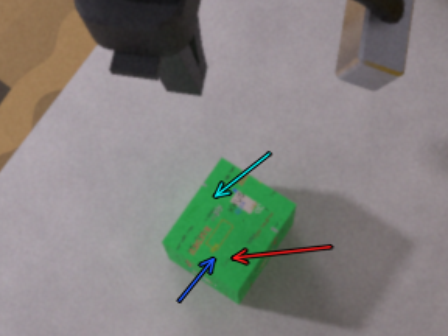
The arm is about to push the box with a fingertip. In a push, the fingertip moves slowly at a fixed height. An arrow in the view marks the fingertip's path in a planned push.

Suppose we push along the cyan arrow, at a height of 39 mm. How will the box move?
It slides, and turns counterclockwise by about 30° (seen from above).
